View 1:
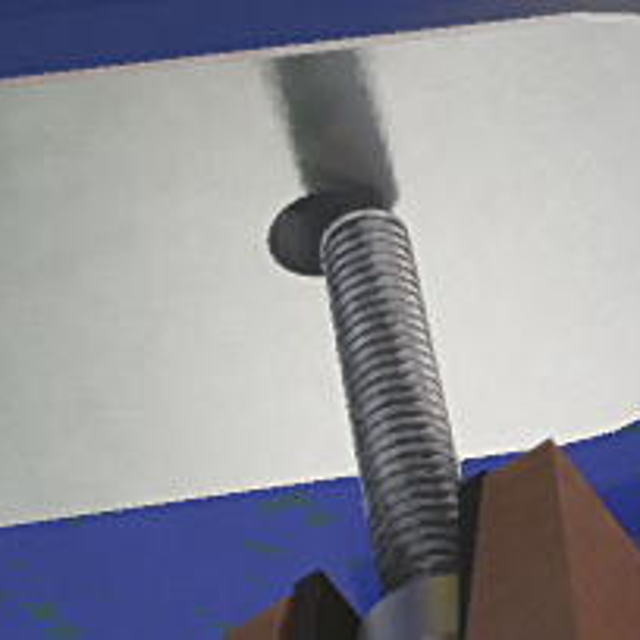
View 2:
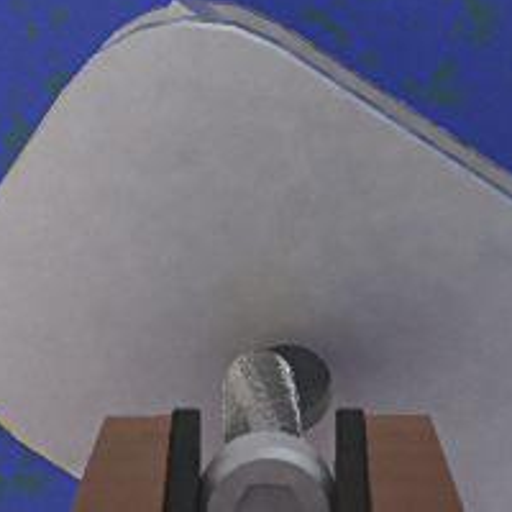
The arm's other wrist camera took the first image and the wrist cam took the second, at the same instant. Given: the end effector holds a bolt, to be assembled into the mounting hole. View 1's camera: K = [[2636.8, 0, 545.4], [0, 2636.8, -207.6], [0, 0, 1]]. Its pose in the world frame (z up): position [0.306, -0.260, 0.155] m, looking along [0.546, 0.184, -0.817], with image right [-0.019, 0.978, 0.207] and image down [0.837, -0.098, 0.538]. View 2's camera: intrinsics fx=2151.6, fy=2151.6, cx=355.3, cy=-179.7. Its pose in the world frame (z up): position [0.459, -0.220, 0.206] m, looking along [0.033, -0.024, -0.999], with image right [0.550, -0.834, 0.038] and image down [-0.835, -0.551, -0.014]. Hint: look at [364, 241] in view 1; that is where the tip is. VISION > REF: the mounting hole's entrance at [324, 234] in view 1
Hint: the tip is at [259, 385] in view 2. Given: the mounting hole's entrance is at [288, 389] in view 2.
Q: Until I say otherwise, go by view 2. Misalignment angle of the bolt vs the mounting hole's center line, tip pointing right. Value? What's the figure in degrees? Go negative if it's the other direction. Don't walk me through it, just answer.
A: -1
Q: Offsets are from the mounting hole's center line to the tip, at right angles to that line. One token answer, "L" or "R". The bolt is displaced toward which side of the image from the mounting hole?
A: L
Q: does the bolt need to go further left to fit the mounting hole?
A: no
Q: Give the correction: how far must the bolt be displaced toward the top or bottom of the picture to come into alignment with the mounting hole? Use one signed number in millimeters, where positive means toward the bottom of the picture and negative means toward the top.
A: +0.8 mm
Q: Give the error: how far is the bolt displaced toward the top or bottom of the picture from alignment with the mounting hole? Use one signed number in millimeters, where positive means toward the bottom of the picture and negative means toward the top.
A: -0.8 mm
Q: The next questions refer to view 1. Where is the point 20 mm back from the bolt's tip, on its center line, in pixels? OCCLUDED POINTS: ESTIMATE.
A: [410, 478]
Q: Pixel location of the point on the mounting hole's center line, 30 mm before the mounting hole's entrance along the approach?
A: [399, 599]
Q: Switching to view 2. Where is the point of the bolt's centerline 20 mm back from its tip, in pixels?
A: [263, 454]
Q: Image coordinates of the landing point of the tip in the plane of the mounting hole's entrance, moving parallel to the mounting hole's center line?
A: [259, 380]
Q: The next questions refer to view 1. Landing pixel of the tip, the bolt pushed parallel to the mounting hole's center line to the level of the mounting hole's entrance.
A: [360, 222]
